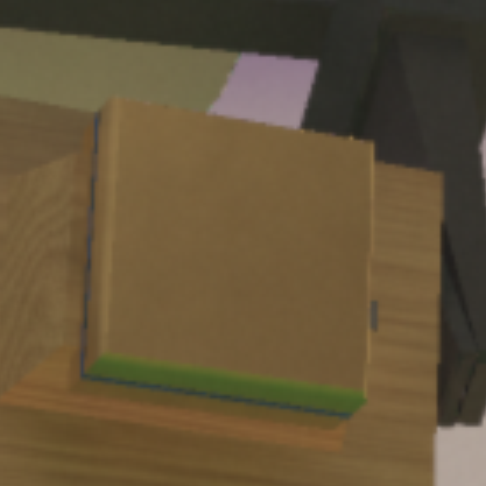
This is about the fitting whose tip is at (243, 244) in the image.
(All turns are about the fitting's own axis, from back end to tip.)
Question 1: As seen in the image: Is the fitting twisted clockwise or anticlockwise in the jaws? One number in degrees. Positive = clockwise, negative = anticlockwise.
+4
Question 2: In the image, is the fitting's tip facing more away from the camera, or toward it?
toward
